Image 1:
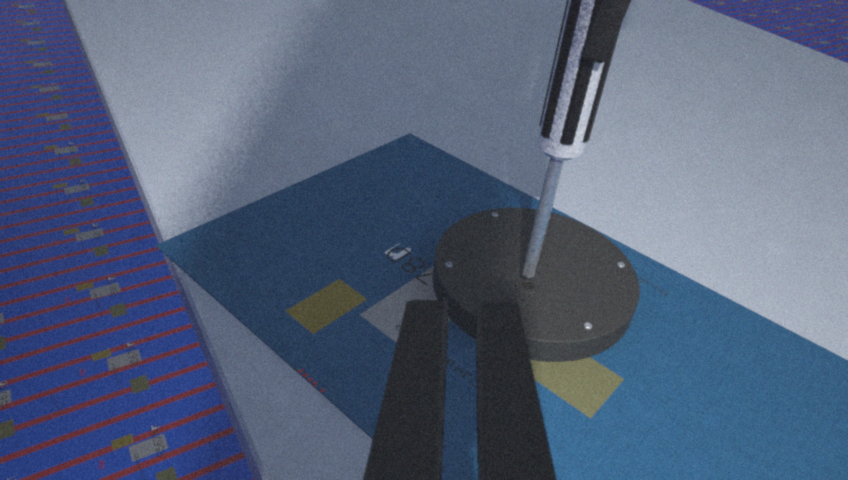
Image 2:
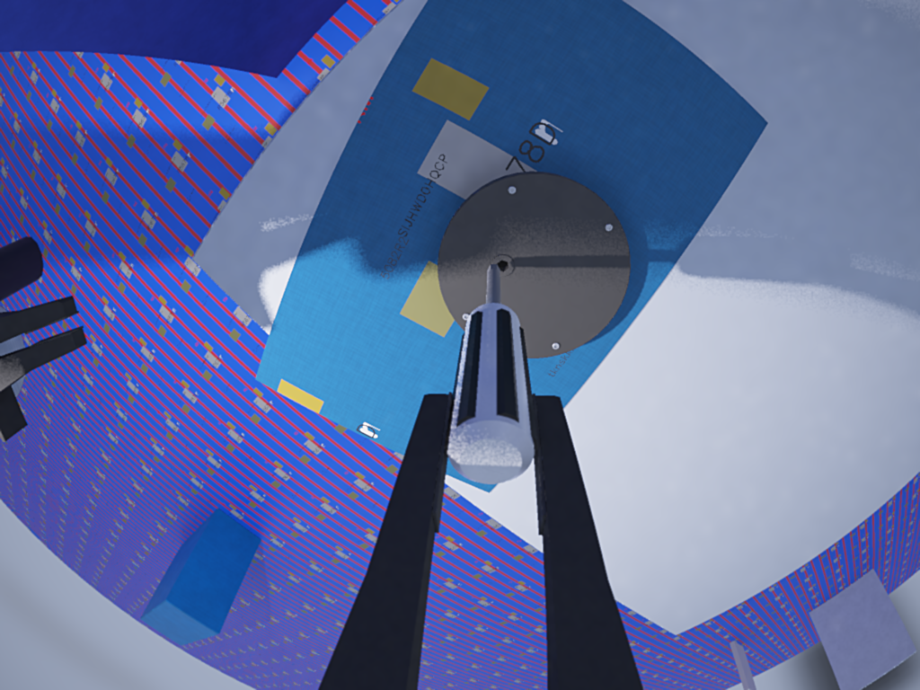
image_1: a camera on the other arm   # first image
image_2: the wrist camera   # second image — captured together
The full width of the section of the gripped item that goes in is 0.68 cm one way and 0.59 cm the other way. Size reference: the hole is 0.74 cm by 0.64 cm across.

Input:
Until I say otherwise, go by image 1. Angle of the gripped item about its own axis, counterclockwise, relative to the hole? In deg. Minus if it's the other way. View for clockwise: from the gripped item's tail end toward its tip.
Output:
19

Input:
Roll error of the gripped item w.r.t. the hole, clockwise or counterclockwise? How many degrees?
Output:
19° counterclockwise

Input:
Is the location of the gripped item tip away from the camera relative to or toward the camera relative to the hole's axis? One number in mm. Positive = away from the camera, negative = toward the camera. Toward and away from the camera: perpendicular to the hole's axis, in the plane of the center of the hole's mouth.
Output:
-5.5

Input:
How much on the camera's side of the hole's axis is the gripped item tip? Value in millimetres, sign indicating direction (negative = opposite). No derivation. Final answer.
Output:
5.5

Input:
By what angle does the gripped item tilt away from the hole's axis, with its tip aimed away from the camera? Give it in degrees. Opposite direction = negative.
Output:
1

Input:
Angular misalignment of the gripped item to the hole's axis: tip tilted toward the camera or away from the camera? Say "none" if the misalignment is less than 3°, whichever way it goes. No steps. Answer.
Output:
none
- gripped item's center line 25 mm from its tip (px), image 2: (493, 283)
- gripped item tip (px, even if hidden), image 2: (493, 269)
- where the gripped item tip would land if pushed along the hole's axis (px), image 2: (493, 263)

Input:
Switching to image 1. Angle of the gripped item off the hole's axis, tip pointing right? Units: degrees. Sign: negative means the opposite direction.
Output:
0
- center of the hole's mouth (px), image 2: (502, 265)
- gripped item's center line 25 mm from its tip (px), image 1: (537, 237)
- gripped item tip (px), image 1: (528, 274)
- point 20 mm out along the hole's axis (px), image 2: (503, 276)
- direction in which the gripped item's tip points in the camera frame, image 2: [0.06, -0.46, 0.89]
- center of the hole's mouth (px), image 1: (527, 285)
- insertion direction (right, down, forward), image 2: [0.05, -0.46, 0.89]
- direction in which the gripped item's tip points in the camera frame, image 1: [-0.09, 0.79, 0.60]
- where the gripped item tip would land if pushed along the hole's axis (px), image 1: (524, 290)
